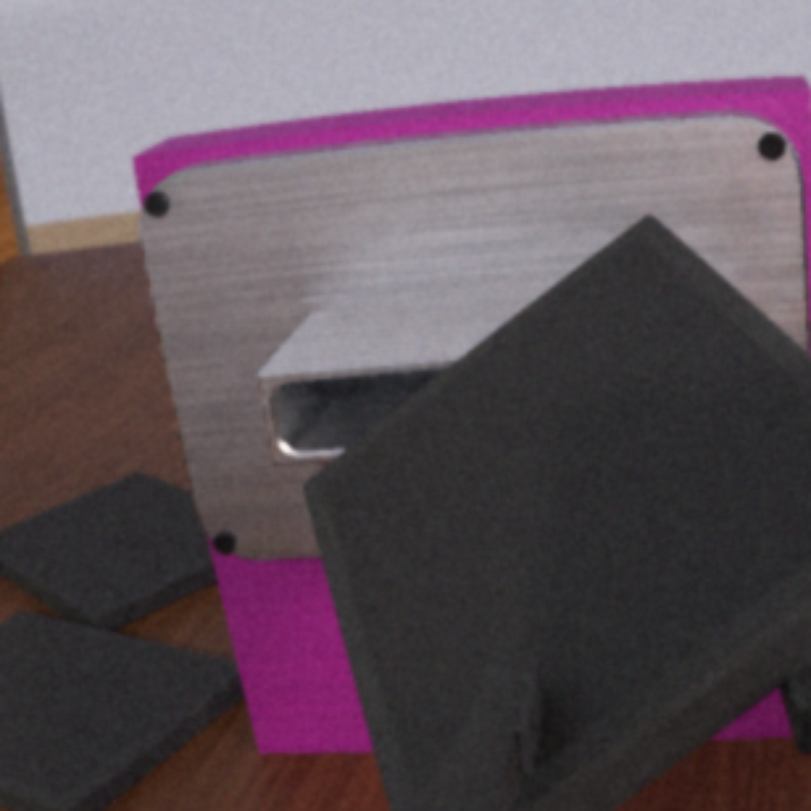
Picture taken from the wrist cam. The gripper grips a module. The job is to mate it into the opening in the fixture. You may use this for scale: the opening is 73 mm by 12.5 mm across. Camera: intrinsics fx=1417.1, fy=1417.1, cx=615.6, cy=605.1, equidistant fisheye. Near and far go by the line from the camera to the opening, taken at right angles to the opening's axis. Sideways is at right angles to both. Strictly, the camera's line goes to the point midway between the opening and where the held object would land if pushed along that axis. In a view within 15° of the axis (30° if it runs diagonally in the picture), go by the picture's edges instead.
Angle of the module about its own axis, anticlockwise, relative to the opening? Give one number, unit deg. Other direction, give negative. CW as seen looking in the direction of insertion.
29
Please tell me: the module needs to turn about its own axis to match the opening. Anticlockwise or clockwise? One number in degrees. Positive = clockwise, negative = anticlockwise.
29
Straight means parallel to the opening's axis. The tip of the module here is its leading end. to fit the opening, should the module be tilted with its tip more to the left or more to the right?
right
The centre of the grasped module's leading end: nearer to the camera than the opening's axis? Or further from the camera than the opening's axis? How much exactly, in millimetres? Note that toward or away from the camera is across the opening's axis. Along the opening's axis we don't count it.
9.6 mm nearer
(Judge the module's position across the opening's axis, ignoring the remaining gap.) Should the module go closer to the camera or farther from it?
Farther
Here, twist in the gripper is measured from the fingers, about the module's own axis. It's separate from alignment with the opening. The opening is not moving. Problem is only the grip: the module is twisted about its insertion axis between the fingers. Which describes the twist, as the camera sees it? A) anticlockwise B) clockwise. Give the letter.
A
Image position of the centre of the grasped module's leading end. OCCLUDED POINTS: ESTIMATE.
(484, 362)
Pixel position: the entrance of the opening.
(490, 404)
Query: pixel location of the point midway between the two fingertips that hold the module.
(658, 673)
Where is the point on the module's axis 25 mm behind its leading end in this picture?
(525, 431)
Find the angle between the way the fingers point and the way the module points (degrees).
24
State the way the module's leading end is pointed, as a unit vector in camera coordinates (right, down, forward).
[-0.30, -0.52, 0.80]
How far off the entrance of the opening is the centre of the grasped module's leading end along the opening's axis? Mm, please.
9.2 mm
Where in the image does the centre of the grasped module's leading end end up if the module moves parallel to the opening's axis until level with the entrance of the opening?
(493, 344)
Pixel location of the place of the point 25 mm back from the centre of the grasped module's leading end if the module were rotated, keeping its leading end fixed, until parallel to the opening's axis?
(457, 420)
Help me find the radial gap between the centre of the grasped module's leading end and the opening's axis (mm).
10.2
